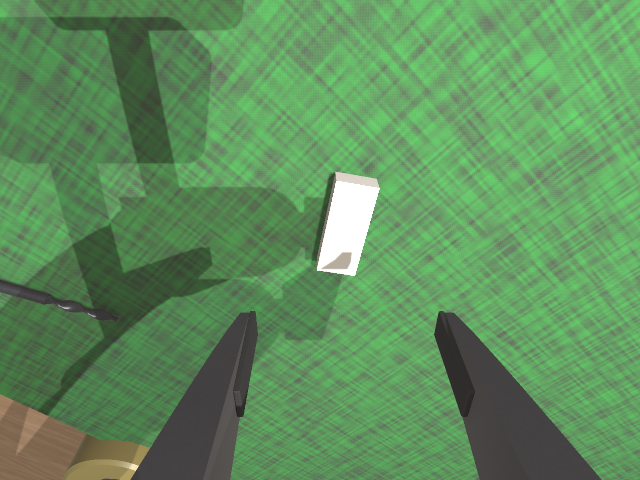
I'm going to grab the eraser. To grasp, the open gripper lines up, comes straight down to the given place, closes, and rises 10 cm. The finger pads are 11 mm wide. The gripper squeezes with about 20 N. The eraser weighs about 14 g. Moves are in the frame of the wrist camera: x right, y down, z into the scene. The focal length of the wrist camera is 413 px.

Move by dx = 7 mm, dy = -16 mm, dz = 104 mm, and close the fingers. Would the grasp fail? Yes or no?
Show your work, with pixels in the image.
Open fingertips: [295, 261] and [400, 261]
Their height above the table: 7 mm
Way in: clear.
The fingers overlap it by 6 mm from their tips.
Width at the pads: 24 mm
Once gripped, the pads press on it head-on.
Weight: about 14 g
Center of mass: [345, 226], 25 mm horizontally from the middle of where it's gripped
The pads can hold that.
Answer: No

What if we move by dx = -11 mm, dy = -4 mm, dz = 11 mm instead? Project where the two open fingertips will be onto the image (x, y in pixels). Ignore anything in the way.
[233, 305] and [400, 305]

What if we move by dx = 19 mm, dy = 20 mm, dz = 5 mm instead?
[309, 372] and [481, 372]

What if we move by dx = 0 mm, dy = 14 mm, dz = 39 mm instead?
[270, 337] and [411, 337]

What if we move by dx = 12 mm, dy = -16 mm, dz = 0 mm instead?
[289, 277] and [468, 277]
